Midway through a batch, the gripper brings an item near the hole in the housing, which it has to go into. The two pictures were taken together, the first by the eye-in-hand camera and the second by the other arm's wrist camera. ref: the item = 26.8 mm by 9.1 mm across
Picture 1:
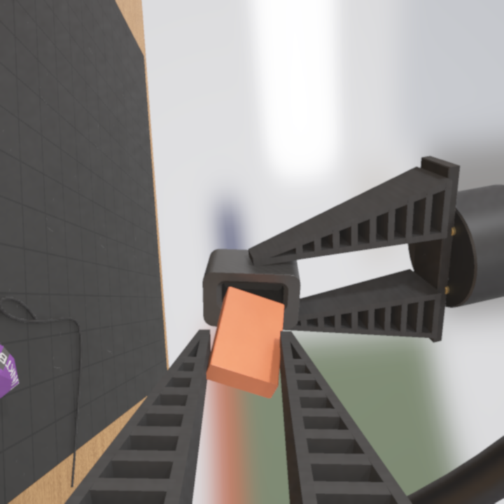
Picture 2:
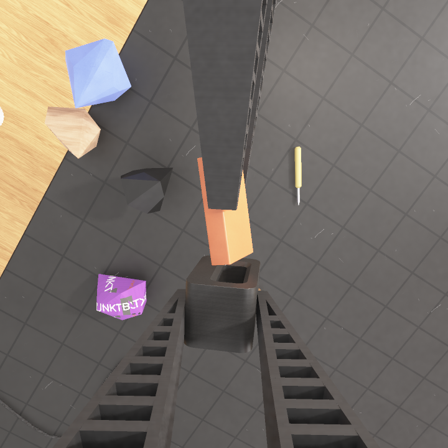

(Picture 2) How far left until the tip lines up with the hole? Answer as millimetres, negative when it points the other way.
0.3
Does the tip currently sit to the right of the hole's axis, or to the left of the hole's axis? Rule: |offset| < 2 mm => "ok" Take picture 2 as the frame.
ok
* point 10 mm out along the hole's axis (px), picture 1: [251, 307]
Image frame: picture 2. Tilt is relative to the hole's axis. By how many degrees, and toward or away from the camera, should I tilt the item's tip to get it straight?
5 degrees, away from the camera.
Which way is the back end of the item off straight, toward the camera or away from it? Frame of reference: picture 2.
Away from the camera, by 5°.
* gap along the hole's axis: 6.0 mm
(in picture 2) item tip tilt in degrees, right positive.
11
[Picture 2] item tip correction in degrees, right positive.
-11
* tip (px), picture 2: [233, 258]
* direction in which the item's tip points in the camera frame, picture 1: [0.10, -0.57, 0.81]
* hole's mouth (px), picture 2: [232, 270]
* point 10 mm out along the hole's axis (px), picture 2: [233, 249]
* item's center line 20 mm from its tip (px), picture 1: [248, 333]
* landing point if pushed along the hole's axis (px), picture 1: [254, 296]
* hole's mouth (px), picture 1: [252, 296]
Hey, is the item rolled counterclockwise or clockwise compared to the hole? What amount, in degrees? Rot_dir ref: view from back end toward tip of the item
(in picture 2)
18 degrees clockwise
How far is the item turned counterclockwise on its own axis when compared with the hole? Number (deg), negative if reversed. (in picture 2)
-18
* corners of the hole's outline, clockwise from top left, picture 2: [223, 260], [247, 263], [242, 282], [214, 279]
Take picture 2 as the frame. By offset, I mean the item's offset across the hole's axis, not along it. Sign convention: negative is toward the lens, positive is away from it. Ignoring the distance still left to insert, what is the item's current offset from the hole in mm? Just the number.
-0.9
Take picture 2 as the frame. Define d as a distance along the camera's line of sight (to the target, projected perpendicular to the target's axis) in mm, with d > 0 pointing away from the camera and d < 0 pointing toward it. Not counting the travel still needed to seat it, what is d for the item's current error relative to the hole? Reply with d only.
-0.9
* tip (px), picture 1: [253, 302]
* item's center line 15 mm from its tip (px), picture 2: [229, 225]
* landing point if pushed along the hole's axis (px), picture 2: [232, 271]
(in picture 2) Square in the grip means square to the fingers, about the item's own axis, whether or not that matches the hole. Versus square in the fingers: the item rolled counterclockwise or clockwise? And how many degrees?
17 degrees clockwise
